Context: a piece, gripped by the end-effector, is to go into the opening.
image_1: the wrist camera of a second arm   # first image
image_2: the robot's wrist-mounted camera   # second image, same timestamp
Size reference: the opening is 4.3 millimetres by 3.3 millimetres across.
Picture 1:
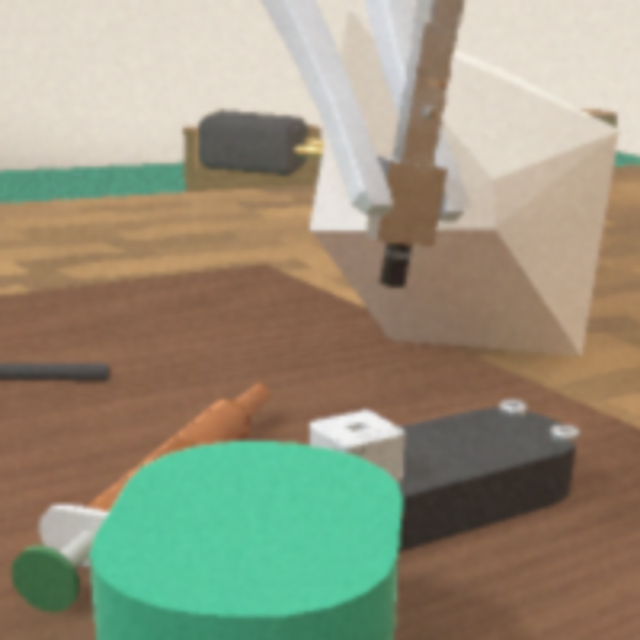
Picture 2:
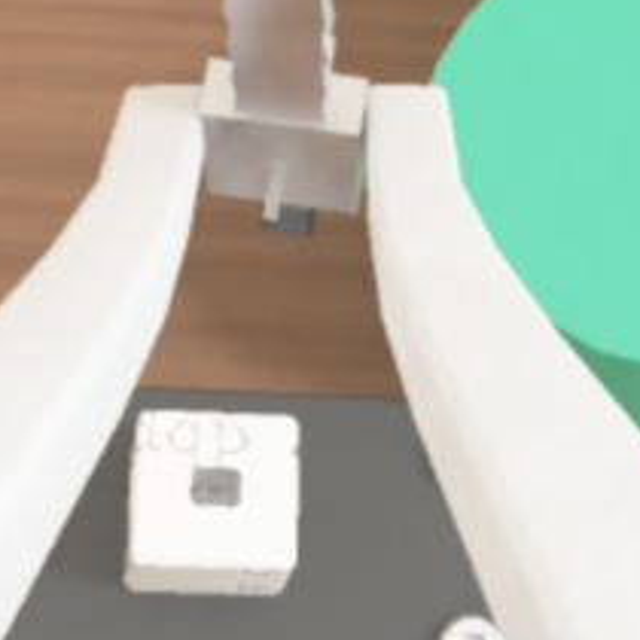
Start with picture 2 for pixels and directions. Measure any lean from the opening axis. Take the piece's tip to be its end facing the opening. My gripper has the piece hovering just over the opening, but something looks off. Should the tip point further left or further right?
Further left.
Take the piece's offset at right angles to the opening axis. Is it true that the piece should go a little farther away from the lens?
No
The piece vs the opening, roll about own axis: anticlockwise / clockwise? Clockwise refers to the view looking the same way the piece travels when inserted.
Clockwise
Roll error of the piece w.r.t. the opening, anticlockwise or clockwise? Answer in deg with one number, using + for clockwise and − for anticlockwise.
+9
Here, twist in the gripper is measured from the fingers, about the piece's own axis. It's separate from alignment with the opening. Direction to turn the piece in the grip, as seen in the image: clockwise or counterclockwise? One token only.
counterclockwise
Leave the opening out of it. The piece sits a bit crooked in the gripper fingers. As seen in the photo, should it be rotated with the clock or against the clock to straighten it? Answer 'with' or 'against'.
against
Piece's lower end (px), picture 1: [392, 285]
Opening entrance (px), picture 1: [357, 426]
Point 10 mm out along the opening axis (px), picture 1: [359, 374]
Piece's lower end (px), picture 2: [289, 218]
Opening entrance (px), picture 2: [216, 487]
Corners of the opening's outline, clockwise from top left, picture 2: [190, 465], [243, 467], [242, 508], [188, 506]
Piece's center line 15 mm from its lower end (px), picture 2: [284, 125]
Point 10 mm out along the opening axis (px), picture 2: [227, 451]
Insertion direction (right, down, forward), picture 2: [-0.13, 0.55, 0.82]
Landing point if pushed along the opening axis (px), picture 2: [250, 349]
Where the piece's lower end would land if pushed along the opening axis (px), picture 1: [383, 451]
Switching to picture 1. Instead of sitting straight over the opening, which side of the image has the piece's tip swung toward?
Left
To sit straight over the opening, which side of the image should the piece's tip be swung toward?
Right
